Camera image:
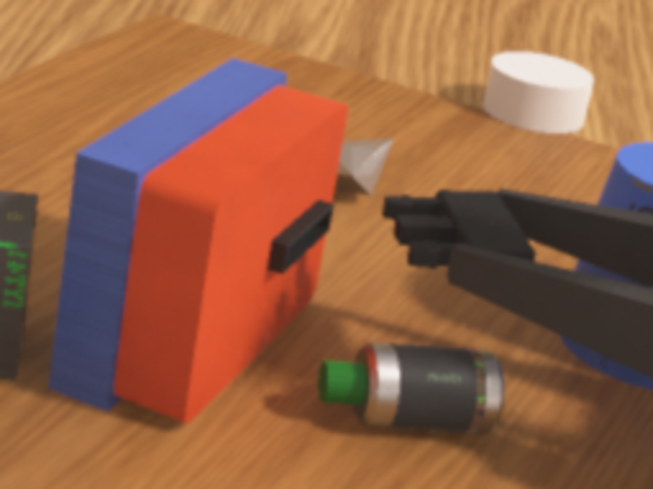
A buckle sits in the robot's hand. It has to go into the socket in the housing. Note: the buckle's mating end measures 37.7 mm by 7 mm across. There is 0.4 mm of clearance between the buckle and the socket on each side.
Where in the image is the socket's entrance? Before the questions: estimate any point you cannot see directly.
(309,238)
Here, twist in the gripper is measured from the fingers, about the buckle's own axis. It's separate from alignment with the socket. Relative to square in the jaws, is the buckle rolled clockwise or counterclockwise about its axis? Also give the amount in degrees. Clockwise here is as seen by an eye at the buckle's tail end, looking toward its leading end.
0°
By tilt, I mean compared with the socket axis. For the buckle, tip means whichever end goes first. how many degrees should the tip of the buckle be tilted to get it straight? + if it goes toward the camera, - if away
-31°
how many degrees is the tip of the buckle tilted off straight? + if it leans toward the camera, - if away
+31°
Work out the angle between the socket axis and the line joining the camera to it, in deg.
74°
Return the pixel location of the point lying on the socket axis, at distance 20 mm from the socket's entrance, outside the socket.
(366,257)
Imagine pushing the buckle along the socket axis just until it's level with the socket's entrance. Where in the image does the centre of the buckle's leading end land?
(317,205)
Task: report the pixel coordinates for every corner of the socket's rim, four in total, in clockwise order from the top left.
(289,248), (332,209), (328,229), (285,269)
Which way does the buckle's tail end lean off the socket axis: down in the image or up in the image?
up
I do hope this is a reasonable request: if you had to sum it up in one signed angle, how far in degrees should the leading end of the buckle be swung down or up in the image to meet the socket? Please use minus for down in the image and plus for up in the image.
+16°
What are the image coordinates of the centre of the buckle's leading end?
(396,230)
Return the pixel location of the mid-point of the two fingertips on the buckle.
(471,232)
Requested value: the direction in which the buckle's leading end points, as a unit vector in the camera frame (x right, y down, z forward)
[-0.99, -0.03, -0.11]
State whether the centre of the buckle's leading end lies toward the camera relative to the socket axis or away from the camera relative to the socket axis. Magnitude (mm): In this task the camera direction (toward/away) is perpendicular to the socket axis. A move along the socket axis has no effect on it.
Can't tell exactly from this view: somewhere between 6.0 mm toward and 7.0 mm away. I'd look again from closer, or from another side.
